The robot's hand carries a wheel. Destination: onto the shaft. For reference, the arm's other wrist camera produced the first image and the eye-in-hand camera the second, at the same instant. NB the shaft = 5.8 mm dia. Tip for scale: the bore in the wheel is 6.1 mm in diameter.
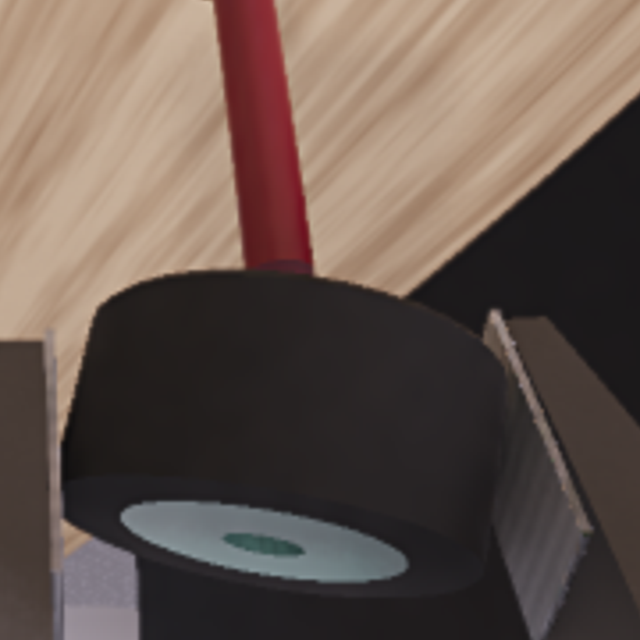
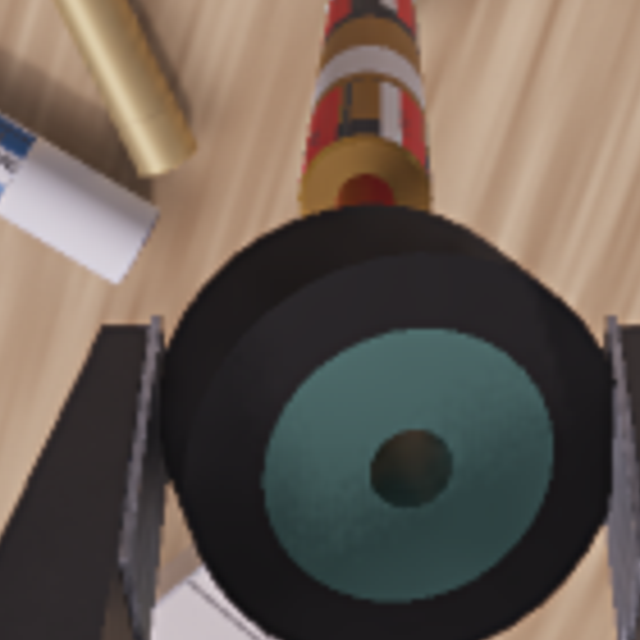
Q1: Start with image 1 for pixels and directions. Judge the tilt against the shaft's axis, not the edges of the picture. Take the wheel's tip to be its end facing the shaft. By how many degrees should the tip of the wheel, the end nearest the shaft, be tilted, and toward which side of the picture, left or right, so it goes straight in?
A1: 15.5° to the left
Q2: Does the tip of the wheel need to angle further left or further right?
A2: Further left
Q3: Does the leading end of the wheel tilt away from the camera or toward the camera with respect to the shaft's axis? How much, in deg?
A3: Toward, 0.4°
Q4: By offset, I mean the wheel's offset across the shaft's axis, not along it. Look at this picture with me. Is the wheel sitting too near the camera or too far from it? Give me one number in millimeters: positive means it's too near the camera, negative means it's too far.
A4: +3.0 mm
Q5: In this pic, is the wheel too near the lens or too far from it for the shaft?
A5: Too near
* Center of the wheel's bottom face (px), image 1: (299, 356)
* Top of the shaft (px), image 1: (280, 275)
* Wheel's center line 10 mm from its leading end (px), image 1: (276, 481)
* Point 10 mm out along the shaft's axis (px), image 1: (293, 390)
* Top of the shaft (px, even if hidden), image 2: (361, 321)
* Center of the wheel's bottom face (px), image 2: (358, 398)
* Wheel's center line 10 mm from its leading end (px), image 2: (393, 444)
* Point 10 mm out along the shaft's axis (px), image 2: (359, 369)
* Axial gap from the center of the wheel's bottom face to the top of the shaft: 8.4 mm
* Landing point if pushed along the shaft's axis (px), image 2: (360, 356)
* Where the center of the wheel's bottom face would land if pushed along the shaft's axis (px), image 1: (287, 258)
